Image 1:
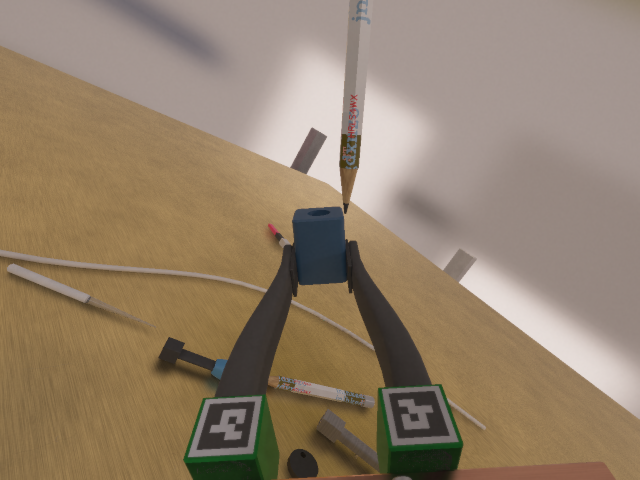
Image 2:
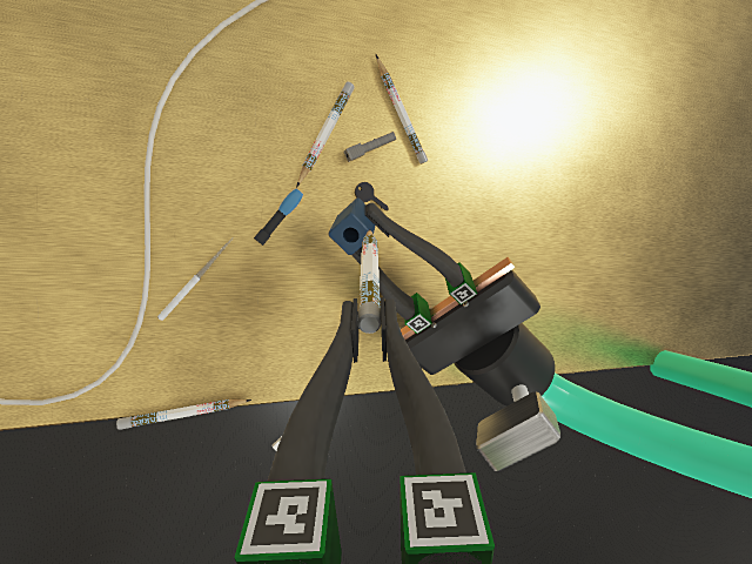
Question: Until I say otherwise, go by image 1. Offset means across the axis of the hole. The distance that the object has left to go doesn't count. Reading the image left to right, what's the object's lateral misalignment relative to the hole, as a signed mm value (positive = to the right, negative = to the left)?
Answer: +12.8 mm
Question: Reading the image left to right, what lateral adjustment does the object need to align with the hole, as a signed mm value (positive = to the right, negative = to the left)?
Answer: -12.8 mm
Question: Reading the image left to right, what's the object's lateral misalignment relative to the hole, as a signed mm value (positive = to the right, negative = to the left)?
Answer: +12.8 mm
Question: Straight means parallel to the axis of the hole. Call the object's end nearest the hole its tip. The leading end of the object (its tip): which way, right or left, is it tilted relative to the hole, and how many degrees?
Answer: Left, 6°
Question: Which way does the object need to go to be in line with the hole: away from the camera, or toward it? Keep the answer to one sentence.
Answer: It needs to go away from the camera.
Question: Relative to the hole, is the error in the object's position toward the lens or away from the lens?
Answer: Toward the lens
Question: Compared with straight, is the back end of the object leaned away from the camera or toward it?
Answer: Toward the camera
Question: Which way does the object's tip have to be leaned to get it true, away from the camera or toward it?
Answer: Toward
